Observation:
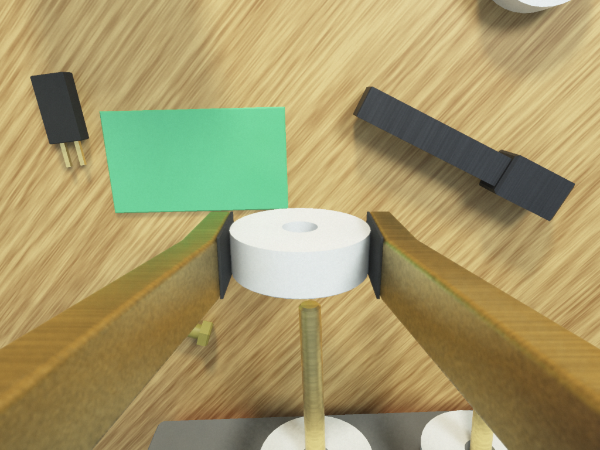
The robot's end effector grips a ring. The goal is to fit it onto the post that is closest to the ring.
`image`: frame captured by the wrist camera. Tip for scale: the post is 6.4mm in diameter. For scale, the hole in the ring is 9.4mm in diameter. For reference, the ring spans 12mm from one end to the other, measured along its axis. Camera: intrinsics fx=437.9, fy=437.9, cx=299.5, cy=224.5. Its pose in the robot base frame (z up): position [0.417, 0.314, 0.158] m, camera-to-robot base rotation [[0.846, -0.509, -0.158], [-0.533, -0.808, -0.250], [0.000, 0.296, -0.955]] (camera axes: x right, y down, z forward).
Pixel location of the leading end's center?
(299, 268)
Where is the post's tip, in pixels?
(309, 304)
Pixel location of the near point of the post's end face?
(309, 308)
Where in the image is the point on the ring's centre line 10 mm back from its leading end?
(299, 233)
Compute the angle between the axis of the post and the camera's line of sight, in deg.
62.5
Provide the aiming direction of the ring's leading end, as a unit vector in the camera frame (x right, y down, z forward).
[0.00, 0.95, 0.30]
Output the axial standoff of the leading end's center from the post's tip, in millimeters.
12.0
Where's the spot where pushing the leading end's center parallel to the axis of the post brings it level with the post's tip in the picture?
(301, 308)
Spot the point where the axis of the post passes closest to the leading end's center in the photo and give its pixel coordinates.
(308, 264)
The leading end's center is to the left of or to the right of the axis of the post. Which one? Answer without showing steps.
Left
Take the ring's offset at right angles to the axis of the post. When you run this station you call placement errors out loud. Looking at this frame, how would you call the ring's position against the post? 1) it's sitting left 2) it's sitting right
1
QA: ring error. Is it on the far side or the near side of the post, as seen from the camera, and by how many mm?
Near side, 2.1 mm
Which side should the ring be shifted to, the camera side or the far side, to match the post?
The far side, 2.1 mm.
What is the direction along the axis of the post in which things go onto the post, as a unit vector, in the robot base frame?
[-0.50, -0.87, 0.00]
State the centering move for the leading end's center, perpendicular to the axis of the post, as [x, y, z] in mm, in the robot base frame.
[1.9, -1.1, -2.1]
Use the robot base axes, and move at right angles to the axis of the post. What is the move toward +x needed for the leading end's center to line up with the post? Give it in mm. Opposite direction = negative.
1.9
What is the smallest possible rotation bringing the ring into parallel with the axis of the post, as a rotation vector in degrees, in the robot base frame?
[0, 0, 2]
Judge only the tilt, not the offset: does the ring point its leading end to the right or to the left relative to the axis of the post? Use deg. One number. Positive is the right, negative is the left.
-2.5
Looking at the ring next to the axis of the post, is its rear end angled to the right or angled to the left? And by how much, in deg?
2.5° right
